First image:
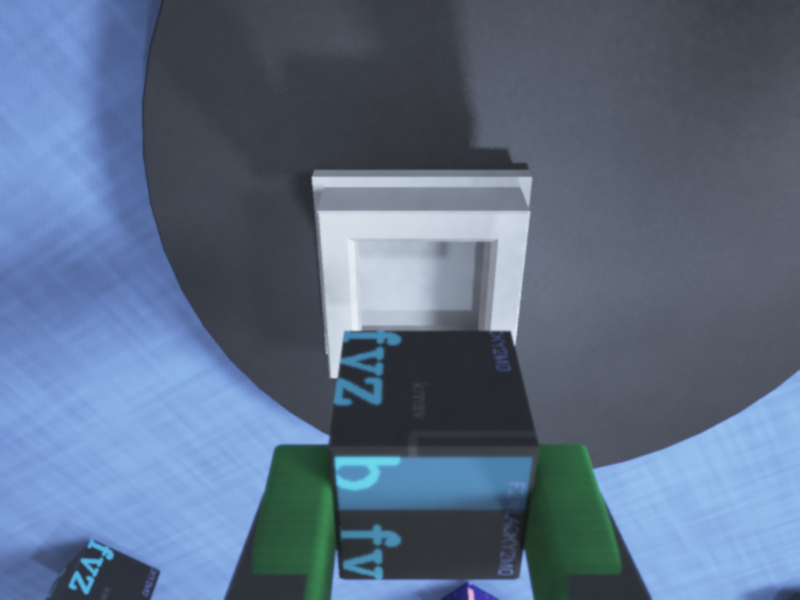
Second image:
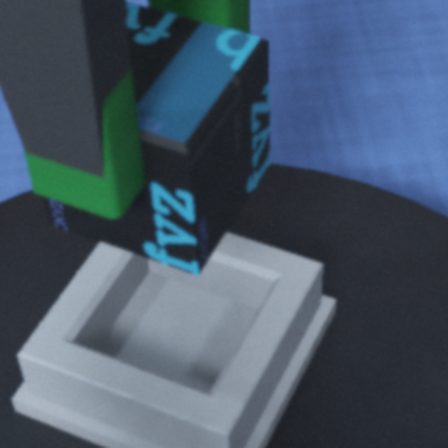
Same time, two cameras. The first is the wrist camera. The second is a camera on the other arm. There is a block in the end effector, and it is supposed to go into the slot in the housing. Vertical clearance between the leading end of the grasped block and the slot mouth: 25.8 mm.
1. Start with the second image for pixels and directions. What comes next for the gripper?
It's lined up and straight, so push it straight in.
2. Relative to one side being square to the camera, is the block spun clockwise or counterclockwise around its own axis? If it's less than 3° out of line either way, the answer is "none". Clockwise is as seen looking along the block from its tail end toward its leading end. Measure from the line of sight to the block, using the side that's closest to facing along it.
Clockwise
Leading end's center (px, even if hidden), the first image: (425, 391)
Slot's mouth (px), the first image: (421, 302)
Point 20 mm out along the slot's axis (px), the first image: (424, 368)
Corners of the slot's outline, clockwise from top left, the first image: (353, 244), (492, 244), (483, 354), (358, 354)
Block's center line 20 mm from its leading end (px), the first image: (430, 492)
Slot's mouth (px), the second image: (174, 306)
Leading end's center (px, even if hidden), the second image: (162, 197)
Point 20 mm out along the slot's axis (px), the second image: (165, 223)
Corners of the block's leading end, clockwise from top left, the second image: (132, 129), (263, 169), (196, 274), (57, 226)
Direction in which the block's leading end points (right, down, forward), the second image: [0.02, 0.67, 0.74]
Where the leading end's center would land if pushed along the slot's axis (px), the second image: (175, 306)
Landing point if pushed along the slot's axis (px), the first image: (421, 302)
